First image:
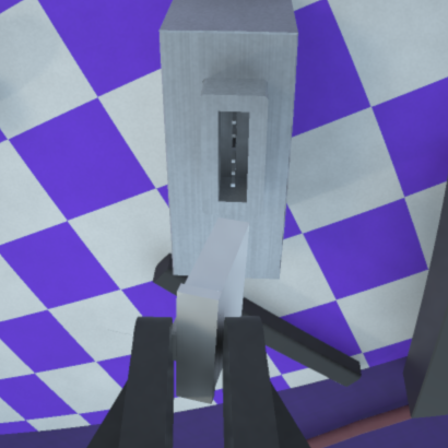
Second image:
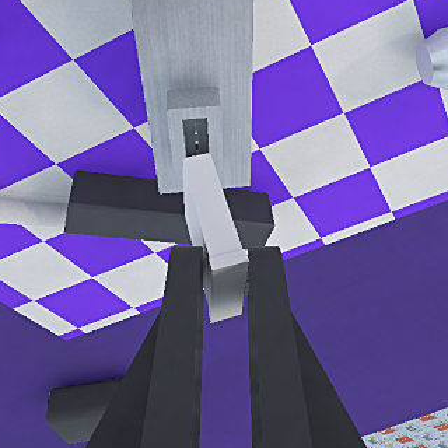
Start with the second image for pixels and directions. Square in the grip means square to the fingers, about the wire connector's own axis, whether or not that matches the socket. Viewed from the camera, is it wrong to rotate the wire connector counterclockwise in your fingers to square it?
No
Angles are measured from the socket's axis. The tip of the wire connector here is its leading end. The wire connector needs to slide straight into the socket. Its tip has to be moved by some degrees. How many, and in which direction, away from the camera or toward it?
8 degrees, away from the camera.
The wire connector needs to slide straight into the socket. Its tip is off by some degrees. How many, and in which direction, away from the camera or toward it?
8 degrees, toward the camera.
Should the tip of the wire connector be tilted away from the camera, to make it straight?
Yes
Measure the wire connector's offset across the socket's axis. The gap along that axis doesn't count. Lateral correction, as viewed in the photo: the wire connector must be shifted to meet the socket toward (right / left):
Right
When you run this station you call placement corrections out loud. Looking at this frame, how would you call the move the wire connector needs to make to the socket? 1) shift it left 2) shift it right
2
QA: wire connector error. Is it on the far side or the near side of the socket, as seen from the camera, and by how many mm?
Near side, 10.4 mm
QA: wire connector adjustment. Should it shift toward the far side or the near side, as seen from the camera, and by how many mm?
Far side, 10.4 mm
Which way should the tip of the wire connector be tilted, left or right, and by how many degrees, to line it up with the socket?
Right, 11 degrees
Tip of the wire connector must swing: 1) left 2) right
2
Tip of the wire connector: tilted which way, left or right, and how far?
11° to the left
